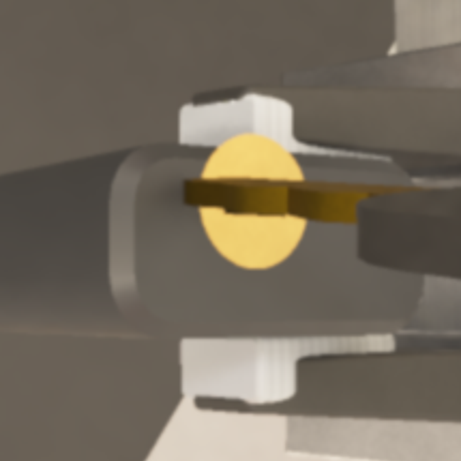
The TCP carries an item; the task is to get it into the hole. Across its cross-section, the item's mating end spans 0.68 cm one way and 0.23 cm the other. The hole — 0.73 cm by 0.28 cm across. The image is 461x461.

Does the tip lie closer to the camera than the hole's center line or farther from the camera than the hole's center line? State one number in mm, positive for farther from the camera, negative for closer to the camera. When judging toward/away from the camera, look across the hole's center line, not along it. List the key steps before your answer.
Tip at [192, 191], hole at [254, 201]
Gap along the axis ≈ 0.3 mm
Pushed straight in, it lands at [190, 191]
Its miss has a component of 62.0 px closer to the camera
Scale that way ≈ 8.62 px/mm
Offset = 62.0 / 8.62 = 7.2 mm
=> -7.2

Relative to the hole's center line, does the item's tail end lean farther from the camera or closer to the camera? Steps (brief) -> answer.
If it were straight, the item would be seen about 36° from end-on
It's seen about 33° from end-on
Its tail end leans 36 - 33 = 3° closer to the camera, so its tip points farther from the camera
=> closer

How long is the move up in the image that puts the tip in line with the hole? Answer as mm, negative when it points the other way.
-1.7

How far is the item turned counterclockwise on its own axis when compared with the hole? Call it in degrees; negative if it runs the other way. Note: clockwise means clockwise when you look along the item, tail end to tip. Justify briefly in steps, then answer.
Across its tip, its midline runs from [192, 178] to [193, 203]
Matched to the hole, that would run from [193, 178] to [191, 203]
So it's rolled about 7° counterclockwise
=> 7

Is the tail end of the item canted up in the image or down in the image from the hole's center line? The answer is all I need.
down
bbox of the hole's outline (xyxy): [223, 184, 285, 217]
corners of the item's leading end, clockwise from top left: [182, 179], [201, 177], [202, 202], [183, 204]
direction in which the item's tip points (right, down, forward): [-0.43, -0.07, 0.90]
